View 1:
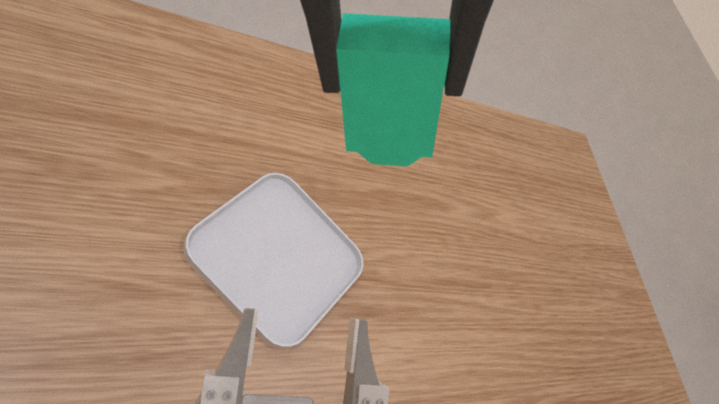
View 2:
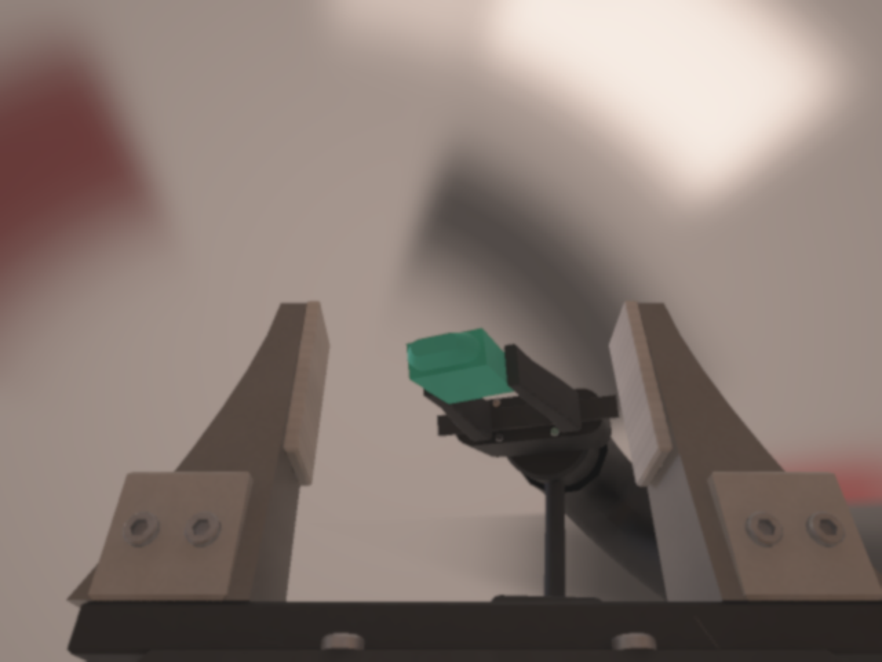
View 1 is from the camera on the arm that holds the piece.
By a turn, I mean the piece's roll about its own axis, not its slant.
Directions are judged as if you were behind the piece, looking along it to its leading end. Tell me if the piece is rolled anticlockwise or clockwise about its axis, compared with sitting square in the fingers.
clockwise
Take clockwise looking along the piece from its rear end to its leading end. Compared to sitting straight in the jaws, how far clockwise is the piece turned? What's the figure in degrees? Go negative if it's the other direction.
3
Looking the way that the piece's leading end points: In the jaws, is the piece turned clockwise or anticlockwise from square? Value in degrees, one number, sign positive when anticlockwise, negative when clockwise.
-3
